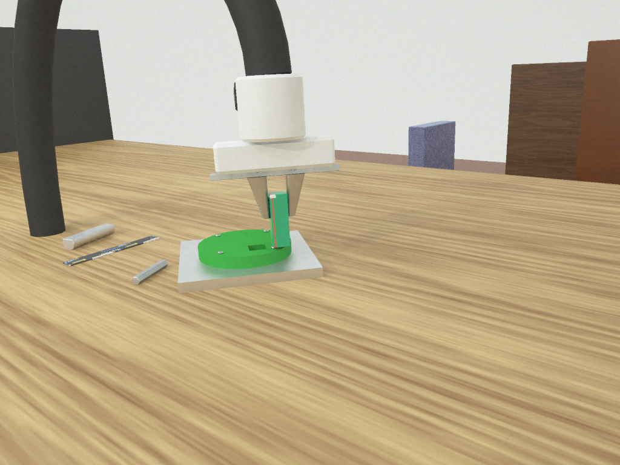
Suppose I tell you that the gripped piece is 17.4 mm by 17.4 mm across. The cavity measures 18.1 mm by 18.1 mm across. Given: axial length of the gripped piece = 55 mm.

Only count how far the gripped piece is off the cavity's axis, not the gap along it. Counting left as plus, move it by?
24.5 mm
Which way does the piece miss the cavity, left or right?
right
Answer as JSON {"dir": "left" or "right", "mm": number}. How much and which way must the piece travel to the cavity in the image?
{"dir": "left", "mm": 24.5}
